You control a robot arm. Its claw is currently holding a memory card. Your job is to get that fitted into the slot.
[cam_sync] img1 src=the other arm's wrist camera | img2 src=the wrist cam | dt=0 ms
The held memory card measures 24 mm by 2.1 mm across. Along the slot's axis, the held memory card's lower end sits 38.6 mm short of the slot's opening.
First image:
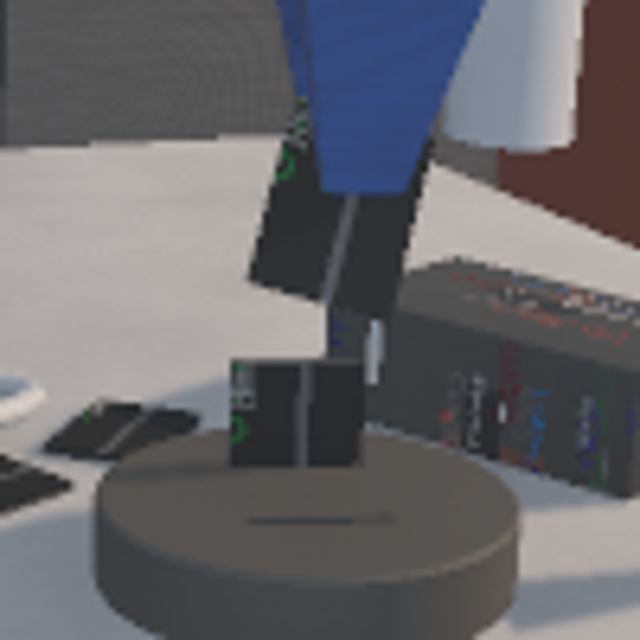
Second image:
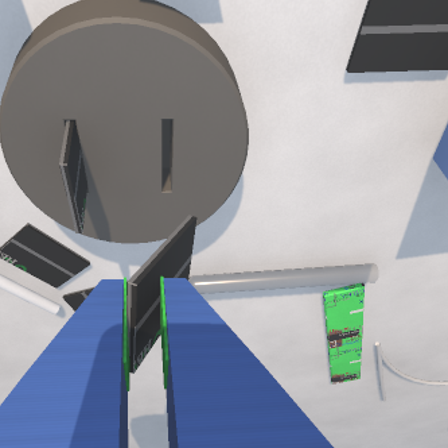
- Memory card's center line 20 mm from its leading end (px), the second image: (155, 300)

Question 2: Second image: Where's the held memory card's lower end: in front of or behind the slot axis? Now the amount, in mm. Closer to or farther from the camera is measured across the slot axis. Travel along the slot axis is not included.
3 mm behind

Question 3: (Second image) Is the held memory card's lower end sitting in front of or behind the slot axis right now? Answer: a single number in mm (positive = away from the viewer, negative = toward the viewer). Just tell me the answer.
3
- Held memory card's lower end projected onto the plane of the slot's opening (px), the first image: (307, 528)
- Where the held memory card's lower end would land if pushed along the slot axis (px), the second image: (178, 166)

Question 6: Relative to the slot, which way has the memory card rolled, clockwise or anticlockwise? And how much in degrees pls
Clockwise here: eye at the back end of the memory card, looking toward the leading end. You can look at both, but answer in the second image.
1.1° clockwise
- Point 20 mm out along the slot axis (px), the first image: (326, 406)

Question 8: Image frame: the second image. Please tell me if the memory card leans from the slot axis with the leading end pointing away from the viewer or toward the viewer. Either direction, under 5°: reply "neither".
Away

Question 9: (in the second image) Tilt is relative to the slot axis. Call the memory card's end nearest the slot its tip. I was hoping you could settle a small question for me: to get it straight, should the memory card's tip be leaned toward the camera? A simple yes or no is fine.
Yes
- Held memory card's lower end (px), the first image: (318, 302)
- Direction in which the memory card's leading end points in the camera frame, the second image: [0.38, -0.56, 0.74]
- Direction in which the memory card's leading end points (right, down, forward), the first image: [-0.20, 0.96, -0.20]
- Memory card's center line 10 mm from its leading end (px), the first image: (333, 243)
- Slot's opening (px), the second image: (167, 158)

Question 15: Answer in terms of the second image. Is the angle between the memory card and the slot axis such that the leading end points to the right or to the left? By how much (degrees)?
24.4° right

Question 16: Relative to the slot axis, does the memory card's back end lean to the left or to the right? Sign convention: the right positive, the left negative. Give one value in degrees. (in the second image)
-24.4
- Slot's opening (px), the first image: (320, 519)
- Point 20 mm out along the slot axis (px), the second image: (170, 202)
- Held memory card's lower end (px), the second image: (187, 258)
